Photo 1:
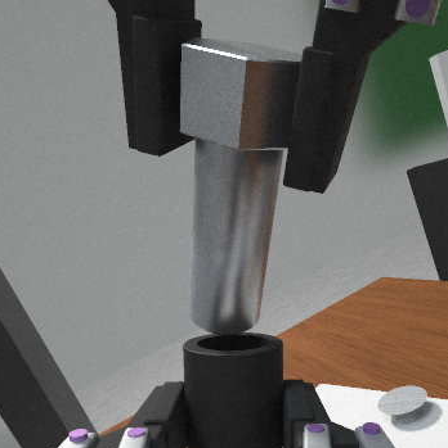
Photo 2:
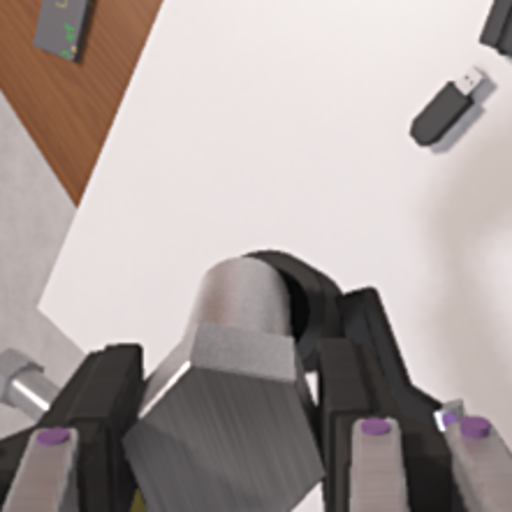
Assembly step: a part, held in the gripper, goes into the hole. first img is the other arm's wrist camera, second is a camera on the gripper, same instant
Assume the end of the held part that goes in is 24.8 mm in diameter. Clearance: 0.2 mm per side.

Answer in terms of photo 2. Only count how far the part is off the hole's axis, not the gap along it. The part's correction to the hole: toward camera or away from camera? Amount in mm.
Toward camera, 5 mm.
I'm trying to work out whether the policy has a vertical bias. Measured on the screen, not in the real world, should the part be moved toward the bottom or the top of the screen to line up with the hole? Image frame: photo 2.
Bottom
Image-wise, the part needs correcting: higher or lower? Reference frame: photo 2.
Lower
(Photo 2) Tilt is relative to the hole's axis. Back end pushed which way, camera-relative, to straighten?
Away from the camera.
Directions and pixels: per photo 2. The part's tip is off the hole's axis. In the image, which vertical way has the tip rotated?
Up
